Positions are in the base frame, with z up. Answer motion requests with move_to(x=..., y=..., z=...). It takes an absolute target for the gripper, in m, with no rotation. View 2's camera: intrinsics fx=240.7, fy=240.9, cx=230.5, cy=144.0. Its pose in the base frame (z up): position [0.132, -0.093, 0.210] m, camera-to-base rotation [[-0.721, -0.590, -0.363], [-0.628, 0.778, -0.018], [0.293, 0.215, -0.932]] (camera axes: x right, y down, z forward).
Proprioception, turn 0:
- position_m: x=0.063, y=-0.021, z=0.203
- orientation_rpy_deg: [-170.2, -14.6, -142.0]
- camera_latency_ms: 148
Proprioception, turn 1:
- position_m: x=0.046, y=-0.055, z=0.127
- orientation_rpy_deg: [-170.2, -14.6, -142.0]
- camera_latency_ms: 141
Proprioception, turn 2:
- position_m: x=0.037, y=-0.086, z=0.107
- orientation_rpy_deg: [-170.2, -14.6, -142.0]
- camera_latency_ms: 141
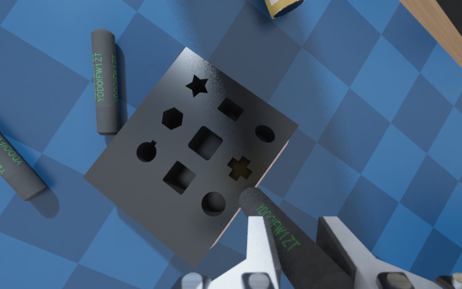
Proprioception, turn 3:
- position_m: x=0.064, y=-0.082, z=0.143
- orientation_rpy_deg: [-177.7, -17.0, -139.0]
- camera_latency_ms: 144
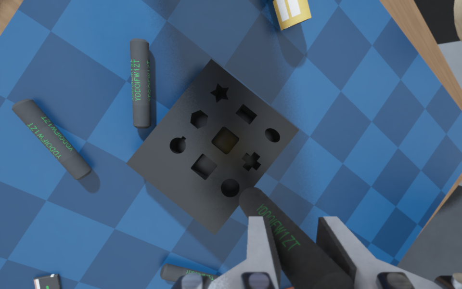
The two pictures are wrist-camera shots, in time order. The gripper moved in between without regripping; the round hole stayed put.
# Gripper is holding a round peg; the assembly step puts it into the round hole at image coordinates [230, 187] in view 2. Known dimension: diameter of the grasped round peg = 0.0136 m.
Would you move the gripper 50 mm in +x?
move_to(x=0.114, y=-0.082, z=0.143)
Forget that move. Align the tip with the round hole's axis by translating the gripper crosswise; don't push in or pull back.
move_to(x=0.069, y=-0.073, z=0.141)
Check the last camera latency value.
144 ms
